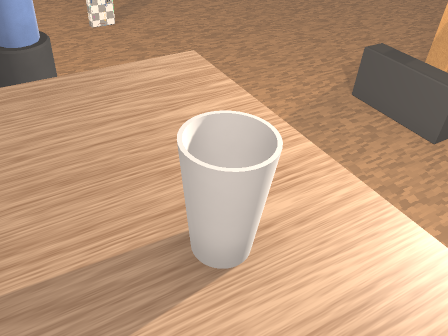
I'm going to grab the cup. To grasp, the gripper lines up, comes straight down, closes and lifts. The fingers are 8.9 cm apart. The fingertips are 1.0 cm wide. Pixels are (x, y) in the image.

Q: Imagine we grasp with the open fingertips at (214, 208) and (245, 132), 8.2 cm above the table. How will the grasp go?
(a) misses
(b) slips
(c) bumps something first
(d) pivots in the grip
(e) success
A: e
